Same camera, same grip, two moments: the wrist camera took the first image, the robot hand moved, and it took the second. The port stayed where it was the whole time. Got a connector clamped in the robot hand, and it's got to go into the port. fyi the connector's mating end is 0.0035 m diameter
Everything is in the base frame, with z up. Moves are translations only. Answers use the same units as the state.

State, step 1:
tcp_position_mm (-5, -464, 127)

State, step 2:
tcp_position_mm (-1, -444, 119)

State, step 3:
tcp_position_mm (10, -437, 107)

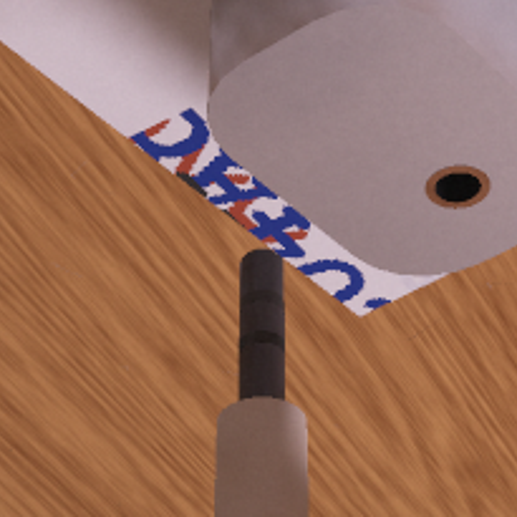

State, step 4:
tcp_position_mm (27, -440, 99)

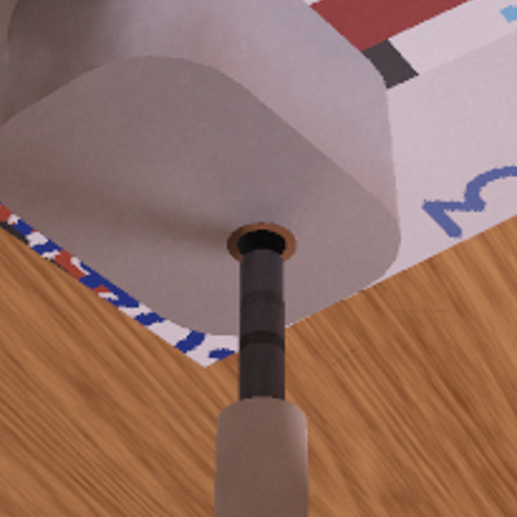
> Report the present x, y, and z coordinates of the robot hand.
(27, -440, 99)

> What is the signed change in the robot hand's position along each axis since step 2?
(28, 4, -20)

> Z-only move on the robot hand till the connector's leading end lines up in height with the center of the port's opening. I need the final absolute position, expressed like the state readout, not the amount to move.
(27, -440, 98)
